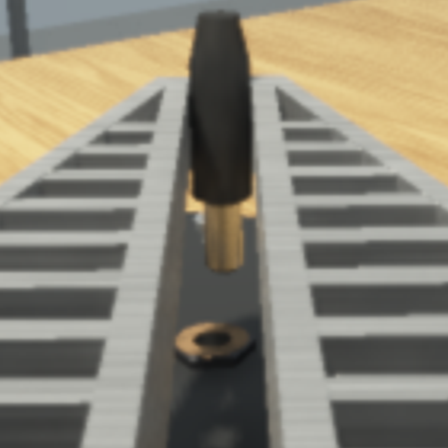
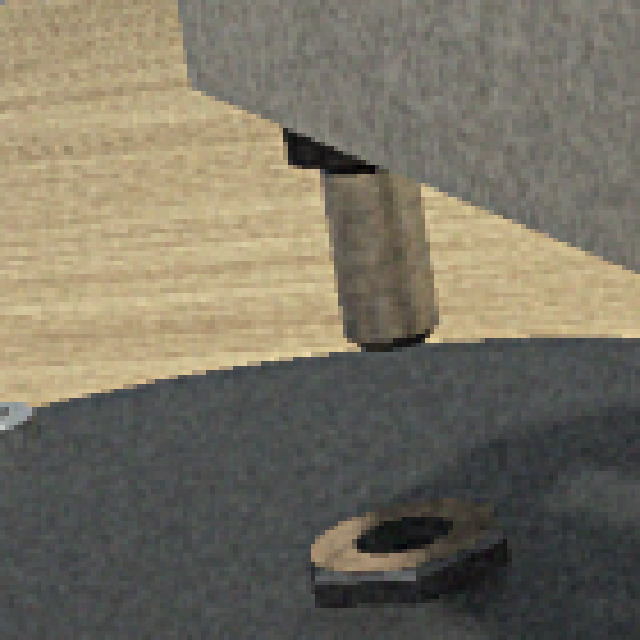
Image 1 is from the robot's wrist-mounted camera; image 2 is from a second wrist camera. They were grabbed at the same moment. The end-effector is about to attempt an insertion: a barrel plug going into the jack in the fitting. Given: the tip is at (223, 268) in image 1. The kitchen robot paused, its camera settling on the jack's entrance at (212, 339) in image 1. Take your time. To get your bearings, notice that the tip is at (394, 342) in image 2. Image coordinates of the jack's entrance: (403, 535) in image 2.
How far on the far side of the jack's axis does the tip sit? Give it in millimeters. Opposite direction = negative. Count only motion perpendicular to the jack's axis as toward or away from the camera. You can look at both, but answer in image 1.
0.6

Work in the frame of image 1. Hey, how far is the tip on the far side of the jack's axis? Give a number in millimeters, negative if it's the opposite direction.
0.6

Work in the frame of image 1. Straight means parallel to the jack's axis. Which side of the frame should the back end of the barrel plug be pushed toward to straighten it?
Left

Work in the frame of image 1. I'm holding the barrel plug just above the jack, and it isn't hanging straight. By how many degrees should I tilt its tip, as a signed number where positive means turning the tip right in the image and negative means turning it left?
3°
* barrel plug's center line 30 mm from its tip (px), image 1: (219, 63)
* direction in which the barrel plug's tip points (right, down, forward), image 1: [0.02, 0.98, 0.18]
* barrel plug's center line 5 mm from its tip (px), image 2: (380, 255)
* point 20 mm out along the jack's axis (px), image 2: (333, 189)
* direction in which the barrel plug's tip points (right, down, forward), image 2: [0.15, 0.99, 0.07]
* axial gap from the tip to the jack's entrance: 10.4 mm
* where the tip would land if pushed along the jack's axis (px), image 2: (429, 518)
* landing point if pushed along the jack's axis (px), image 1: (228, 336)
